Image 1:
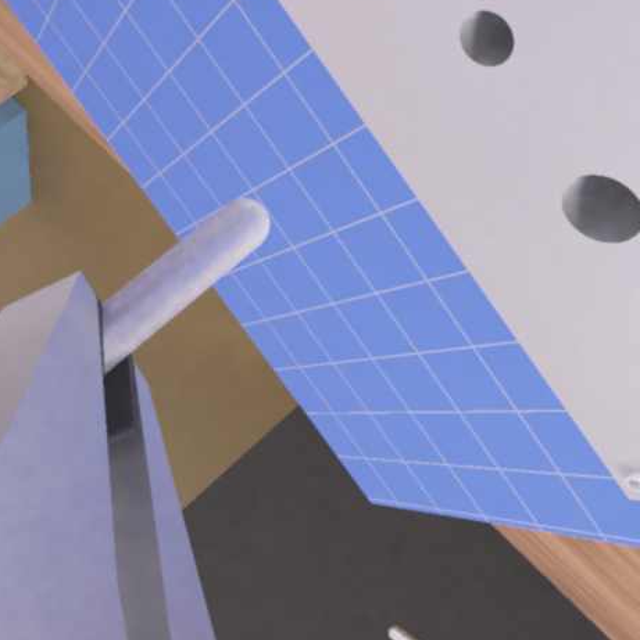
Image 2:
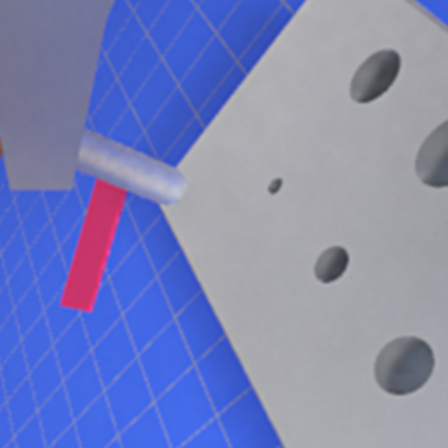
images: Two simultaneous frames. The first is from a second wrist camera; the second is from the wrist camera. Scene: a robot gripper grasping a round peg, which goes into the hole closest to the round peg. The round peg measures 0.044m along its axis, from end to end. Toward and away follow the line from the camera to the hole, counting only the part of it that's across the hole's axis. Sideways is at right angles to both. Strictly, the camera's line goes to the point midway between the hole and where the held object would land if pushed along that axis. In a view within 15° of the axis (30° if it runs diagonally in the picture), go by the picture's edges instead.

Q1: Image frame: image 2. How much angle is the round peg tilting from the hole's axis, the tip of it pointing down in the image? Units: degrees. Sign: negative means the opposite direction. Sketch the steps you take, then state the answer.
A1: Tip at (181, 192)
20 mm back along its center line: (87, 152)
If it were straight, that would be at (89, 148)
The difference has a component of 3.6 px down in the image
At about 6.7 px/mm, that's 3.6 / 6.7 = 0.5 mm
Its back end leans asin(0.5 / 20) = 1° that way, so its tip points up in the image
Answer: -1
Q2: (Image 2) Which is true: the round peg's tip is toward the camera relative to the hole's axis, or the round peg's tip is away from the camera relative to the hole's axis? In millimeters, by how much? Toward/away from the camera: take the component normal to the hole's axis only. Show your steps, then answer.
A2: Image 2: tip at (181, 192), hole at (331, 264)
Image 1: tip at (261, 209), hole at (486, 39)
Let g be the gap along the axis, d the offset away from image 2's camera, and s the offset downward in image 2
s ≈ -0.3 mm
In image 2 it looks 27.8 mm out along the axis: 0.65 g + 0.76 d = 27.8
In image 1 it looks -1.1 mm across the axis (down is positive): -0.96 d + 0.27 s = -1.1
Solving: g = 41.5 mm, d = 1.1 mm
Answer: 1.1 mm away
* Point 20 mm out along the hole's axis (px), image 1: (385, 120)
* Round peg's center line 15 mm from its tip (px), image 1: (168, 285)
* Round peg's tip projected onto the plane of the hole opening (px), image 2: (328, 261)
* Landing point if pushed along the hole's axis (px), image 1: (481, 32)
